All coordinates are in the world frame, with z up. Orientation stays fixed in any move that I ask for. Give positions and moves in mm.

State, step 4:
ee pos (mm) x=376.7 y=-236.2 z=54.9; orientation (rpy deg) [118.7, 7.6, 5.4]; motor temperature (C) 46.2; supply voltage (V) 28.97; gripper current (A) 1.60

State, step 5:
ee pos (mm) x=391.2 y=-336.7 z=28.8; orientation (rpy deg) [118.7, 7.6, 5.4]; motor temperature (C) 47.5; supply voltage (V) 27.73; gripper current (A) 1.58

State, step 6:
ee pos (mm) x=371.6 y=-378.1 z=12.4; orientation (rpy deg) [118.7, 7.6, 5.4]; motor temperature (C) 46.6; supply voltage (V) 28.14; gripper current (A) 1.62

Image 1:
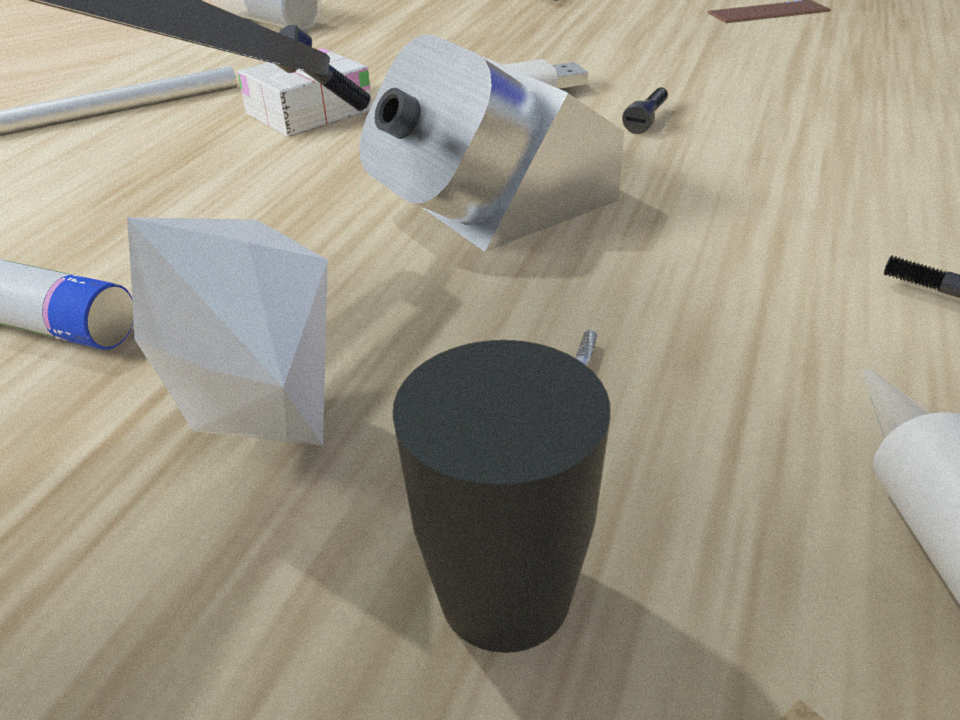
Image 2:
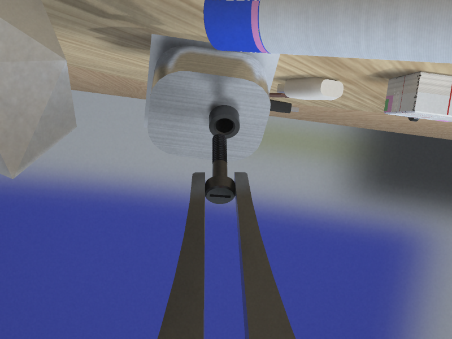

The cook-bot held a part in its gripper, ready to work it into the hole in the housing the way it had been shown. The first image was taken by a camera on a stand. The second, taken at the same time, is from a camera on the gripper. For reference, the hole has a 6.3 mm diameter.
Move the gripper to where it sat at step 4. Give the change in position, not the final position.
x=5.1 y=141.9 z=42.5
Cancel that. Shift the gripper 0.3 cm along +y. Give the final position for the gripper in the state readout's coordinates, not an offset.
x=371.6 y=-375.1 z=12.4
